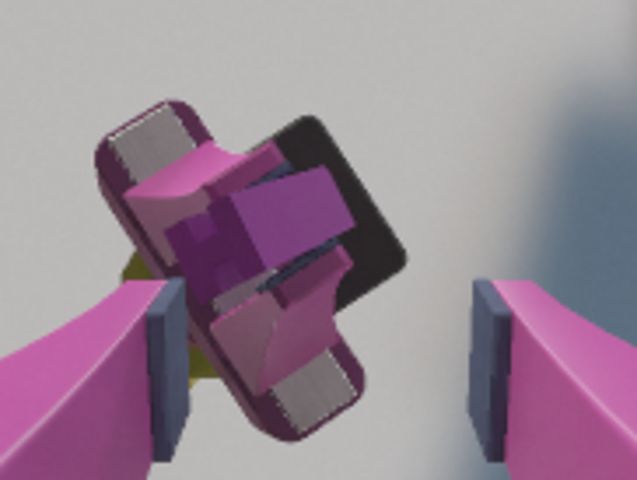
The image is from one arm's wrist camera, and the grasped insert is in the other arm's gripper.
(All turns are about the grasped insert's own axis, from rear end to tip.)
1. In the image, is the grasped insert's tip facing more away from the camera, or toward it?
Toward
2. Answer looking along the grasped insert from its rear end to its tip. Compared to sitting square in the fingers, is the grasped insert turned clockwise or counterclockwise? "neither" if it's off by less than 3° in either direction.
Counterclockwise
